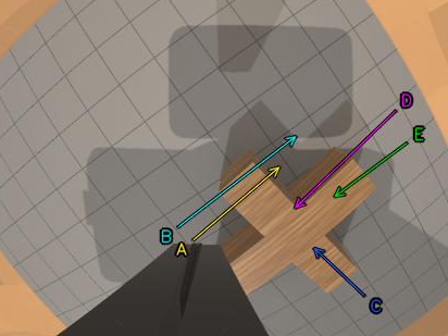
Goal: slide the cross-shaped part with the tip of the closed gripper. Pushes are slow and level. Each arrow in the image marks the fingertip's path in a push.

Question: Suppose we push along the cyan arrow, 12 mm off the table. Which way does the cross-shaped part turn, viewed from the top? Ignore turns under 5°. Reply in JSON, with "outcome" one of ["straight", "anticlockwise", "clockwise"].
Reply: {"outcome": "clockwise"}
